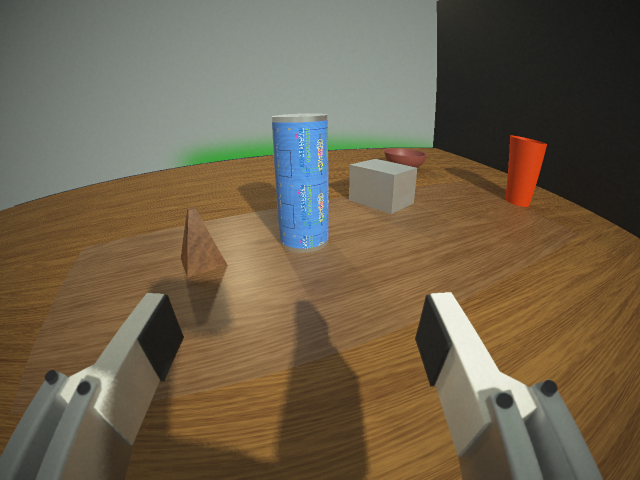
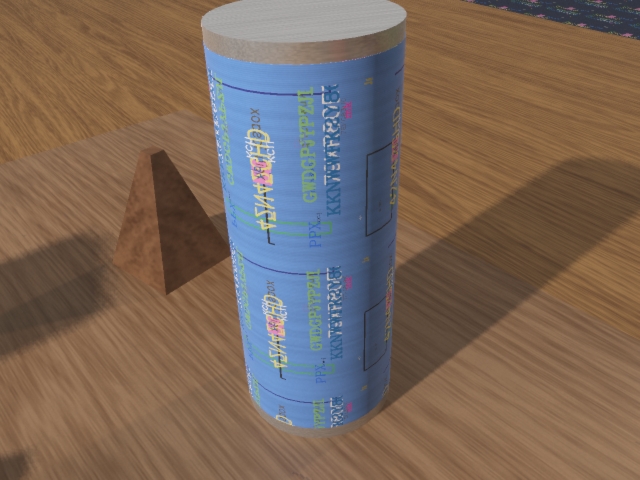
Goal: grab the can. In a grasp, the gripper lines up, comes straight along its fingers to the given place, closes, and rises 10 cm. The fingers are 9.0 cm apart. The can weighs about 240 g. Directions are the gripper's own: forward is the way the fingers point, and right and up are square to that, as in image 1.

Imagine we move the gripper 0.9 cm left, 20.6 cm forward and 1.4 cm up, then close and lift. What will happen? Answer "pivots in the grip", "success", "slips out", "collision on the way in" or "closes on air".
success
